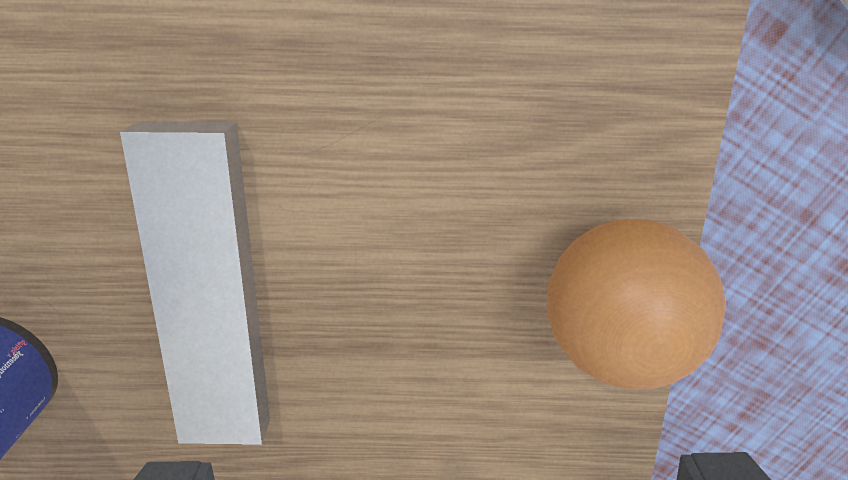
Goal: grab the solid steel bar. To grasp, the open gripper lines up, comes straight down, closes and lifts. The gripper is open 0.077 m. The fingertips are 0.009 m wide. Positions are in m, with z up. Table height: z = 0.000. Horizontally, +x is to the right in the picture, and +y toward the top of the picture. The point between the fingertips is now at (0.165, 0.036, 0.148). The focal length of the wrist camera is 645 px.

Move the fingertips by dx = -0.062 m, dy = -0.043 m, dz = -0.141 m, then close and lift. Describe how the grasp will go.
A finger hits the solid steel bar on the way in.

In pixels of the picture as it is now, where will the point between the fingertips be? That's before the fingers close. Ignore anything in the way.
(278, 293)

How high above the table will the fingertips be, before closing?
0.007 m

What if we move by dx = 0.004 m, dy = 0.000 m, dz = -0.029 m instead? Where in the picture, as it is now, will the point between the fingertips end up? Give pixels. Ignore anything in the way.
(462, 374)

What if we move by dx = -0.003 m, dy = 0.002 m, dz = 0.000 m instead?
(427, 466)

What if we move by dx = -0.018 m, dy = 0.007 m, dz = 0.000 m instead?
(335, 445)
